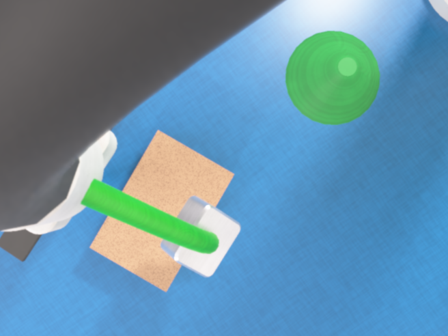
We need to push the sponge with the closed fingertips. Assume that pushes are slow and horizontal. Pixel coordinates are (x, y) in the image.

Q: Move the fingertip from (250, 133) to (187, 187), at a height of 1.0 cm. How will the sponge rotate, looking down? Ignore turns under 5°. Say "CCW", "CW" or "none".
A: none
